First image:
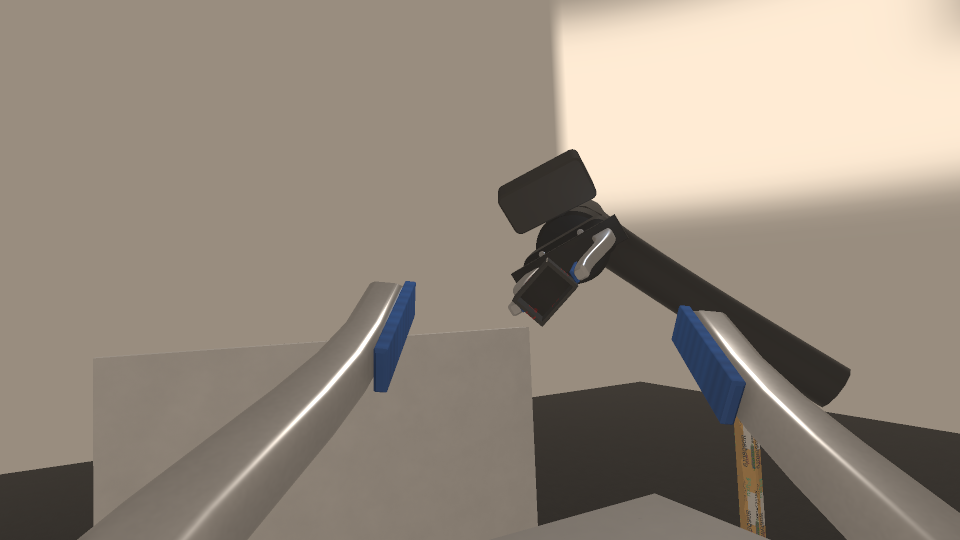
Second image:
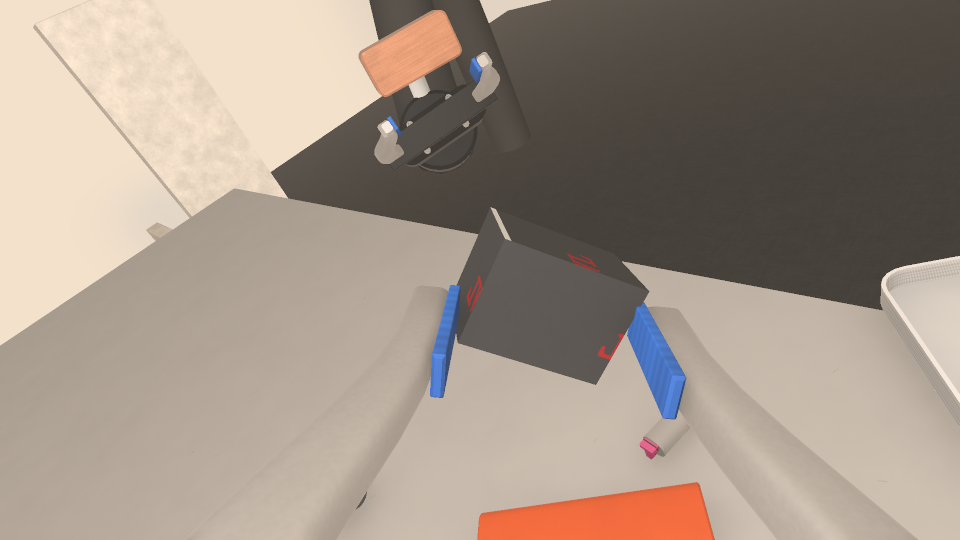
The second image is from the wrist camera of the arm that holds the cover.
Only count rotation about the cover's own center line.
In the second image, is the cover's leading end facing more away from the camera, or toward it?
Away

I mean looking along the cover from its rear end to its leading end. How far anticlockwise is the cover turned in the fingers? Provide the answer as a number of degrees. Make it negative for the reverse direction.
-19

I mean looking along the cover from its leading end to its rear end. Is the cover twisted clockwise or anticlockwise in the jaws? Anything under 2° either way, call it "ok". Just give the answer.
Anticlockwise

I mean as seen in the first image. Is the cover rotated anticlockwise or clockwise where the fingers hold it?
Anticlockwise
